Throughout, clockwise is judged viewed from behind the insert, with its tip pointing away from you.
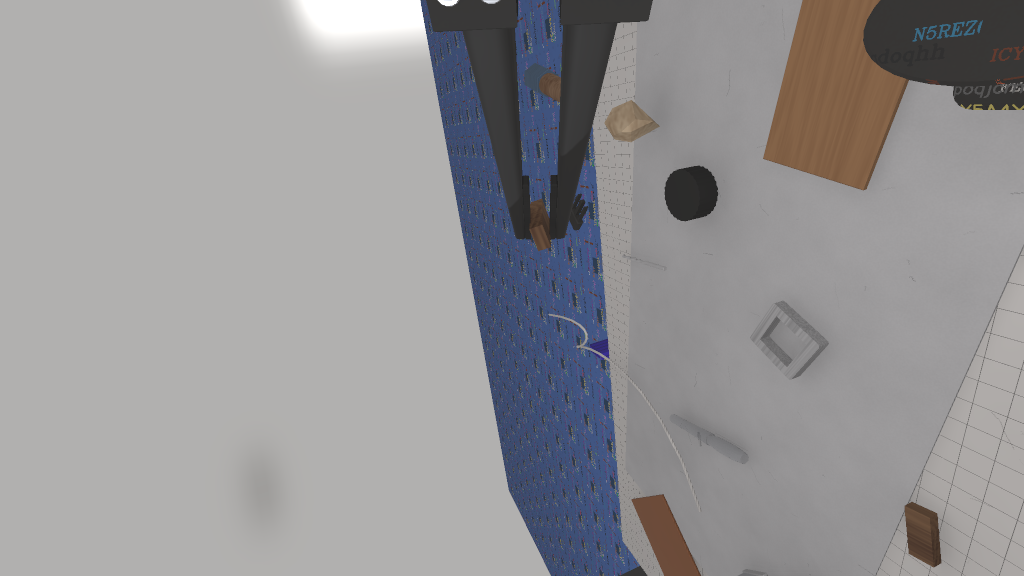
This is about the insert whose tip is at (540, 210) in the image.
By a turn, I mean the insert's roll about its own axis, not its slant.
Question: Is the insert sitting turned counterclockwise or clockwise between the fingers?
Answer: counterclockwise
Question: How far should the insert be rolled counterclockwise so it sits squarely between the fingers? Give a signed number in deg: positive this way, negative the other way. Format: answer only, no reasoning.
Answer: -19.0
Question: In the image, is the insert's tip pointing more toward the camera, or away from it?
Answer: away
